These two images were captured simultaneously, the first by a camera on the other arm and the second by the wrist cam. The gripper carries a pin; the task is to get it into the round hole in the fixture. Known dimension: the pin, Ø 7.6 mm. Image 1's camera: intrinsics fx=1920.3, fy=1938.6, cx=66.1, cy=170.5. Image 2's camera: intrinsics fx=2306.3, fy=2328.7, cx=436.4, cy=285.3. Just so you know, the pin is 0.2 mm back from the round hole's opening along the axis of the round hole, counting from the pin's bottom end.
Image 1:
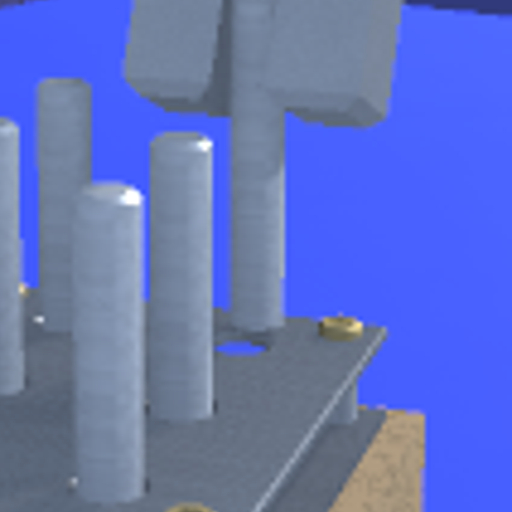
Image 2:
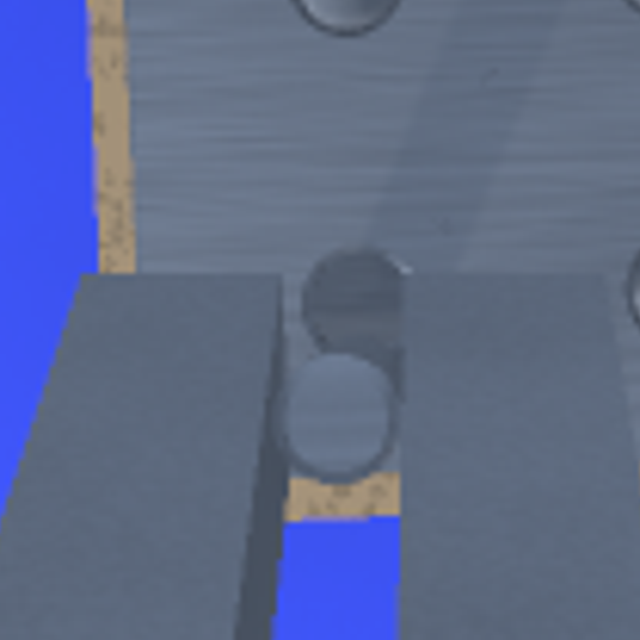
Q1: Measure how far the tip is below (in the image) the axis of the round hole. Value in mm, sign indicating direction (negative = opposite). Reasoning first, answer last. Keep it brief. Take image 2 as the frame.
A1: Tip at (358, 383), round hole at (360, 304)
Gap along the axis ≈ 0.2 mm
Pushed straight in, it lands at (358, 383)
Its miss has a component of 78.6 px toward the bottom of the picture
Scale that way ≈ 12.83 px/mm
Offset = 78.6 / 12.83 = 6.1 mm
Answer: 6.1
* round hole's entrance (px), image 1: (240, 341)
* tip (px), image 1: (255, 327)
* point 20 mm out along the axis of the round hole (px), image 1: (241, 200)
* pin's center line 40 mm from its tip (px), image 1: (258, 43)
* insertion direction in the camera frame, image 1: [0.01, 0.97, 0.25]
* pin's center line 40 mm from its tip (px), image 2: (341, 413)
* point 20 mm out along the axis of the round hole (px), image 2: (353, 308)
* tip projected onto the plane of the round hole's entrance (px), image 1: (255, 328)
